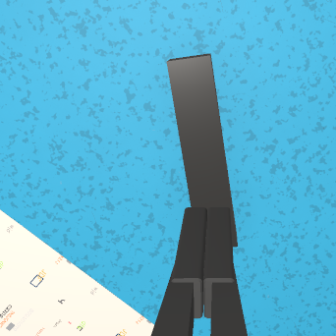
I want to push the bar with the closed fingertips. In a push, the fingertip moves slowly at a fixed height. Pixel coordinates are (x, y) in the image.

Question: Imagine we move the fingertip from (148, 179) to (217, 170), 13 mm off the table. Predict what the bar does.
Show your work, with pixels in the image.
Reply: In the image, it goes mostly right.
The center of mass is at (204, 154).
The push's line passes below the center of mass.
Pushing right, below the center of mass, turns it counterclockwise.
Answer: It slides, and turns counterclockwise by about 25° (seen from above).
